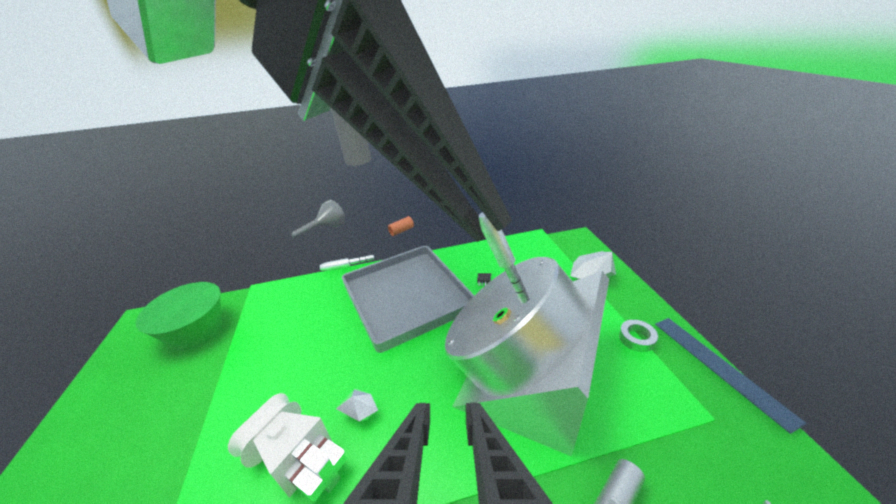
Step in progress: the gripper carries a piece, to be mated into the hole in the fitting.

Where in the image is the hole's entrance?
(500, 314)
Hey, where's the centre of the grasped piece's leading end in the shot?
(525, 300)
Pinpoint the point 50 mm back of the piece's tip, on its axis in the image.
(493, 234)
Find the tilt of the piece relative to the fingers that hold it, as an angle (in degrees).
21°
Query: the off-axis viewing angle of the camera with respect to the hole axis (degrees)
68°
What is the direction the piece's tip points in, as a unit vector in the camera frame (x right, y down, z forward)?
[0.44, 0.78, 0.44]
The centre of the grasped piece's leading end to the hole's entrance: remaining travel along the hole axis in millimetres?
4.9 mm
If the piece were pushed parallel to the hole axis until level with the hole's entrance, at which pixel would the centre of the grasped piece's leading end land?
(530, 306)
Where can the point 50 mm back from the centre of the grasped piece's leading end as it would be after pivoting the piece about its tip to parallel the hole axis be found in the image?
(472, 239)
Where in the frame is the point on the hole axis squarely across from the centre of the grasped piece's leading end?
(495, 309)
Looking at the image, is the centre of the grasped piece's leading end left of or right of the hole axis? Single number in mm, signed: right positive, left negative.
17.6
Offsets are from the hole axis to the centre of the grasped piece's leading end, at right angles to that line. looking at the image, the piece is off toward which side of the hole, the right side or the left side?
the right side
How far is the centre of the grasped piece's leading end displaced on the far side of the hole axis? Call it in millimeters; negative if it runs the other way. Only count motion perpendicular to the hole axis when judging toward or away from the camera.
-20.9
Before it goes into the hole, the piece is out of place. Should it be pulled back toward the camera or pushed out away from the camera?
Pushed out
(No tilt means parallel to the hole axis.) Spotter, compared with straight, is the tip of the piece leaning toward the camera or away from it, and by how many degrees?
Away from the camera, 17°
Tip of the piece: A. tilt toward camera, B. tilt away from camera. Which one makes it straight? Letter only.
A
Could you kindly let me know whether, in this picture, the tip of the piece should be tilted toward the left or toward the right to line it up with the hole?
The tip should be tilted toward the right.
